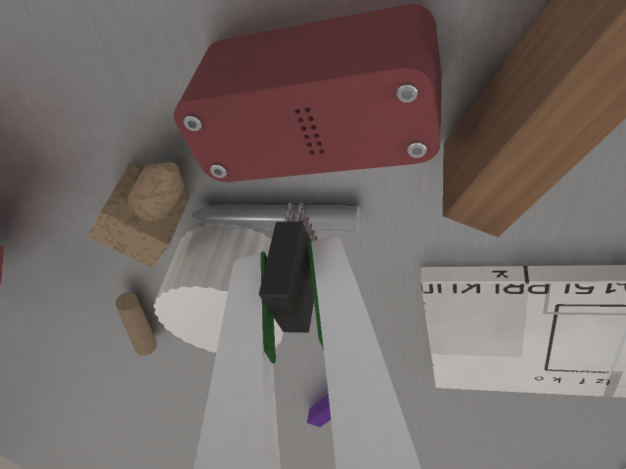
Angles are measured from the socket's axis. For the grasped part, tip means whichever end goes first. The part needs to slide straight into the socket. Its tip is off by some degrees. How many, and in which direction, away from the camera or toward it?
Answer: 4 degrees, toward the camera.

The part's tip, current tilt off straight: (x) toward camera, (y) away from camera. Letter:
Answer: x

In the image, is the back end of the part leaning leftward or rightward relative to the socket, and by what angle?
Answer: Rightward, 2°

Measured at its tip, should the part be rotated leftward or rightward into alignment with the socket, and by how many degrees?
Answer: Rightward, 2°

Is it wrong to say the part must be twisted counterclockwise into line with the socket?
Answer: No

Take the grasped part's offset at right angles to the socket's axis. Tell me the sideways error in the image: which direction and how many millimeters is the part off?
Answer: Right, 3.6 mm

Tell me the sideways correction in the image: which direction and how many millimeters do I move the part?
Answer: Left, 3.6 mm

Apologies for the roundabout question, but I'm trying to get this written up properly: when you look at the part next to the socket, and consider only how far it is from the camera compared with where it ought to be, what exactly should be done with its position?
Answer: Move it closer to the camera
